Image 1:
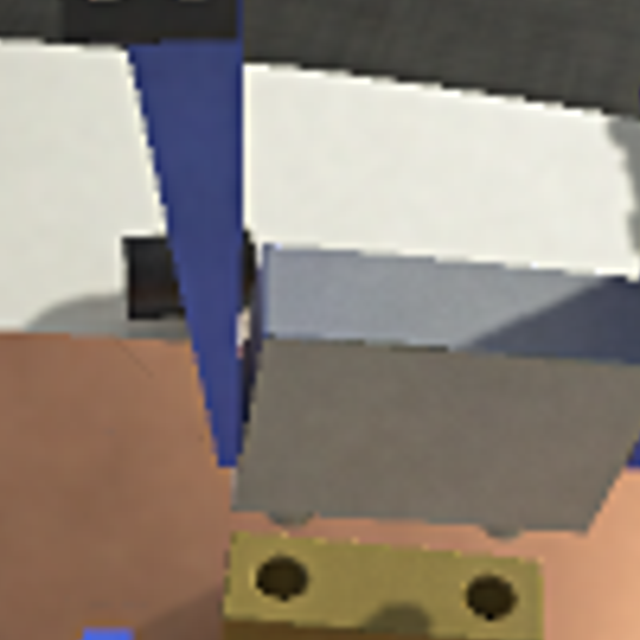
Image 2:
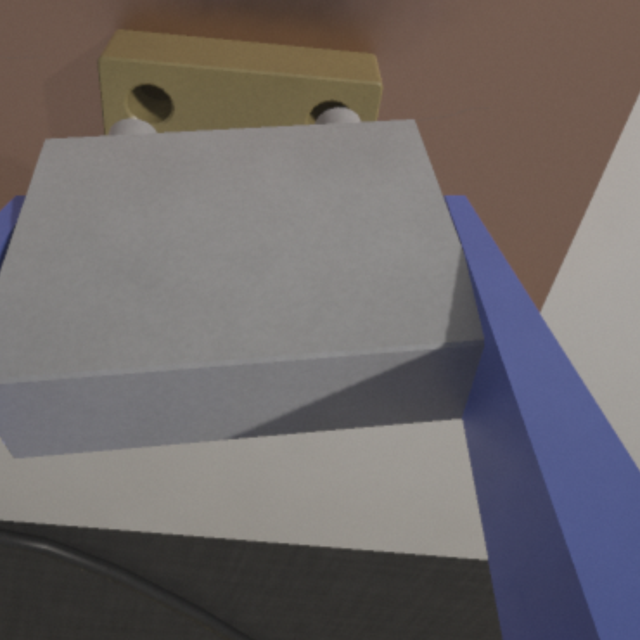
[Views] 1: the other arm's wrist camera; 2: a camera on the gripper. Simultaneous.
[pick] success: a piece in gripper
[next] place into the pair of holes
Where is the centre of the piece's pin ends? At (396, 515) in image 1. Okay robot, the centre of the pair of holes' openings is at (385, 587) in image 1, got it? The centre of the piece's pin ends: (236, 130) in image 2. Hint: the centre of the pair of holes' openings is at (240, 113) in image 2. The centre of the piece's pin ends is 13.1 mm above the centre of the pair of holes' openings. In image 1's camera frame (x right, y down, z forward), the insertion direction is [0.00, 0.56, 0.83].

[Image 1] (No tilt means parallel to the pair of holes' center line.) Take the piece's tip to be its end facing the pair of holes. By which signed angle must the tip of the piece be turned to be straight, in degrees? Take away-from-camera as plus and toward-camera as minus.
-5°

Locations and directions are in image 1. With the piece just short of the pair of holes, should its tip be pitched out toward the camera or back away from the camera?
Out toward the camera

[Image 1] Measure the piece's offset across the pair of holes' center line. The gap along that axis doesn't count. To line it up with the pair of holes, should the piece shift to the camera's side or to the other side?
the camera's side

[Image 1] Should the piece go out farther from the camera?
No

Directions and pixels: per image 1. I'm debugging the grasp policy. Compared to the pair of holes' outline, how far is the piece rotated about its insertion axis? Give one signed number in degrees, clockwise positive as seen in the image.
-6°

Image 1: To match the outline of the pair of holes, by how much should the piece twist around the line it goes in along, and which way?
Clockwise, 6°.

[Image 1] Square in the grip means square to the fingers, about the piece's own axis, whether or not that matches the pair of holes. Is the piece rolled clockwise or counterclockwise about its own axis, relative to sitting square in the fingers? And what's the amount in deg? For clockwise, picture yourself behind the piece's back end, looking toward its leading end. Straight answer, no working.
0°
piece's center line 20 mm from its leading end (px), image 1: (423, 439)
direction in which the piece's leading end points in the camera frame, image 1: [-0.08, 0.47, 0.88]
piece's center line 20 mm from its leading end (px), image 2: (238, 214)
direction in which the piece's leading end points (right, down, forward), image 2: [-0.10, -0.67, 0.73]
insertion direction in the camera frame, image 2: [-0.01, -0.60, 0.80]
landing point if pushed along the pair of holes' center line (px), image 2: (242, 93)
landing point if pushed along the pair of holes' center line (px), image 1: (388, 566)

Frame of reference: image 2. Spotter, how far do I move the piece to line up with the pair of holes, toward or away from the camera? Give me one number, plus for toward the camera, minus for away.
-4 mm

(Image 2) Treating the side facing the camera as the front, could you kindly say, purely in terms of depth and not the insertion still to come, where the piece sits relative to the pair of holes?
In front of it

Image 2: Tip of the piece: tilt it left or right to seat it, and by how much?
Right by 6°
